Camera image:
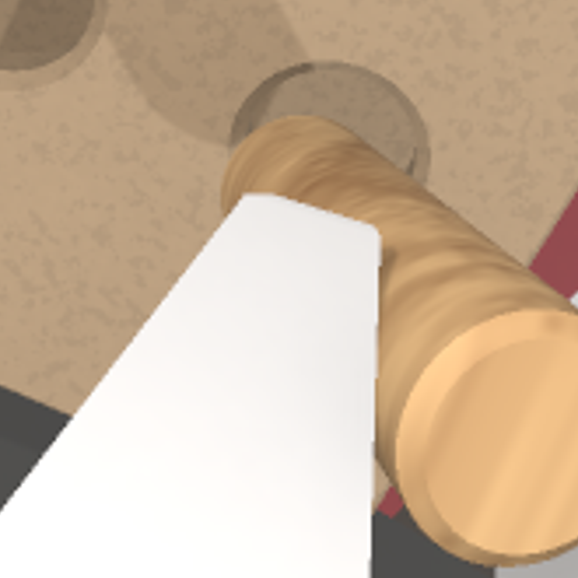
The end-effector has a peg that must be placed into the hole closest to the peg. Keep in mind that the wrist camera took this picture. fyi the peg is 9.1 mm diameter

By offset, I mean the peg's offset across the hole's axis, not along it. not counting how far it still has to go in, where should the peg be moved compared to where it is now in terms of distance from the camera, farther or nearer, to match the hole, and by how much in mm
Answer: nearer, 0.7 mm
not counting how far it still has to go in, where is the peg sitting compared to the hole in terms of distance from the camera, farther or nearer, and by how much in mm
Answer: farther, 0.7 mm
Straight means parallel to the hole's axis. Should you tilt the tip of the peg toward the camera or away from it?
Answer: toward
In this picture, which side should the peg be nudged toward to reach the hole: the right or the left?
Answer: It should be nudged toward the right.
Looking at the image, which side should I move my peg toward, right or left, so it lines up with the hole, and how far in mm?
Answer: Right, 1.3 mm
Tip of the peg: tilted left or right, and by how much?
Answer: Left by 13.6°
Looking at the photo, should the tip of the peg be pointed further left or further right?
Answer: It should be pointed further right.
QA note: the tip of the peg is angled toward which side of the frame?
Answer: Left
